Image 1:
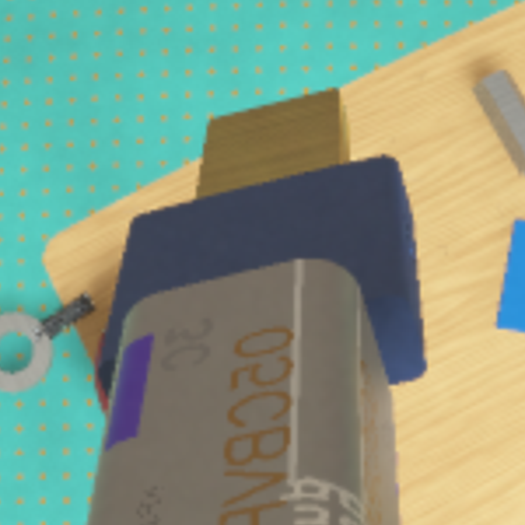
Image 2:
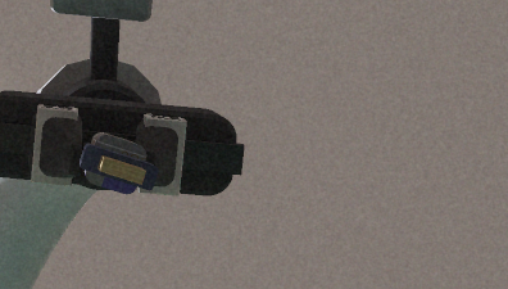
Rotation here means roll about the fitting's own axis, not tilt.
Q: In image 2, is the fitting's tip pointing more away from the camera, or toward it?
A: toward
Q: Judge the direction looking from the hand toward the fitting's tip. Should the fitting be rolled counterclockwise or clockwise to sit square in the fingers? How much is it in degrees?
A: clockwise, 13°
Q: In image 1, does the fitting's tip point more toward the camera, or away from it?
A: away
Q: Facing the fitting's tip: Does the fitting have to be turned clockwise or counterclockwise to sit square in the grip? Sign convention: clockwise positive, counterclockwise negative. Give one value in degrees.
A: -13
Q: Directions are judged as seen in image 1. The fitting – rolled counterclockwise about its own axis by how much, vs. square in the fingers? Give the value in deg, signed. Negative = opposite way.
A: 13
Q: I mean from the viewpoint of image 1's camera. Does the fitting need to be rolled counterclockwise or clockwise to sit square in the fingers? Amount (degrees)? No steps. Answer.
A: clockwise, 13°
